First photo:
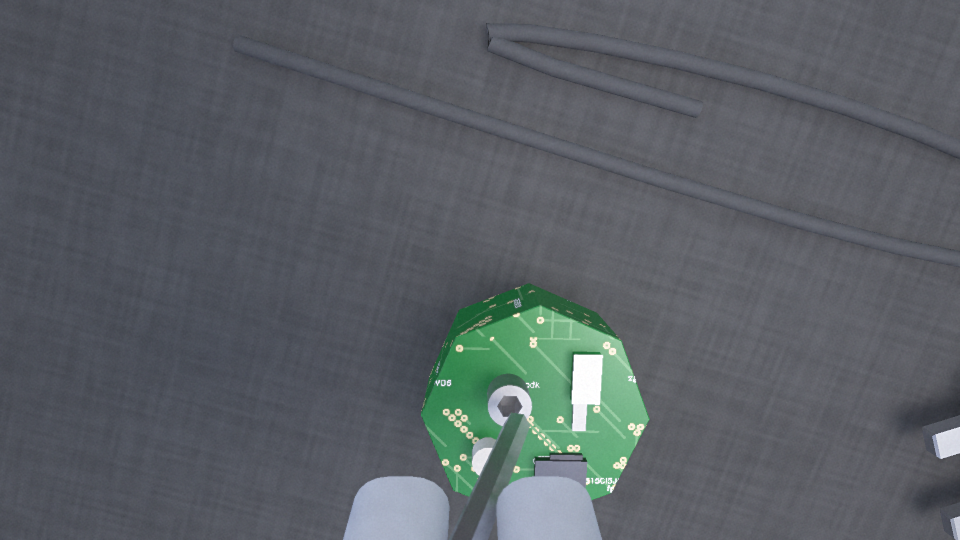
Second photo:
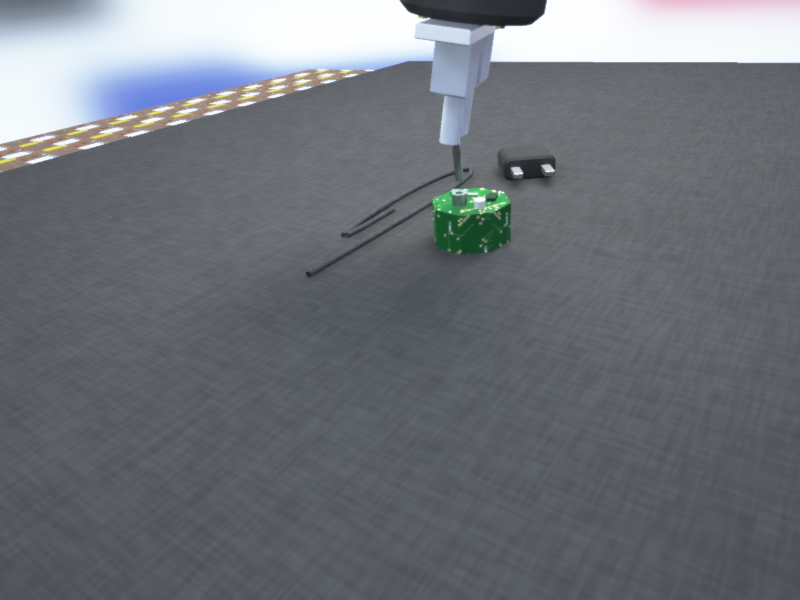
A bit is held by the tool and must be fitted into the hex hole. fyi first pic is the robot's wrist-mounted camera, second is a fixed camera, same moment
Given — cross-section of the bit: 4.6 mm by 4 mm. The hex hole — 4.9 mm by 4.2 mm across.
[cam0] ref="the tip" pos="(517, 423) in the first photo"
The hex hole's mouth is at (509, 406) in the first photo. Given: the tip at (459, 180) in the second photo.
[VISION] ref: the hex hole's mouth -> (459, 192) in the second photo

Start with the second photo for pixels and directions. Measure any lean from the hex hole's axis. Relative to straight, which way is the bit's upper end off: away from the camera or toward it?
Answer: Its upper end is off toward the camera.

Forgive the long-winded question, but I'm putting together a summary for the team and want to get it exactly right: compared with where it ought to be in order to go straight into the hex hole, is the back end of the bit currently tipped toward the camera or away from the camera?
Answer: Toward

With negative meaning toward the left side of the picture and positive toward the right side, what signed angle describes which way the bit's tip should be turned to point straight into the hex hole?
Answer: -3°

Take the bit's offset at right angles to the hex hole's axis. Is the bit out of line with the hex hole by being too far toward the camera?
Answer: No
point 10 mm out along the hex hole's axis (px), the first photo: (513, 429)
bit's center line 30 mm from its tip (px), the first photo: (474, 524)
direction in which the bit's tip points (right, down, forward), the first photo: [0.24, -0.17, 0.96]
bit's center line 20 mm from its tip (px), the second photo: (456, 147)
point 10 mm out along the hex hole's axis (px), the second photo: (458, 175)
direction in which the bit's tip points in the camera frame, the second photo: [0.15, 0.71, 0.69]
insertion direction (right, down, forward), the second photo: [0.08, 0.87, 0.49]
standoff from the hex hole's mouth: 6.9 mm
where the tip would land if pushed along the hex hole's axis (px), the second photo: (459, 192)
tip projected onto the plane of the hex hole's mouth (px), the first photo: (514, 407)
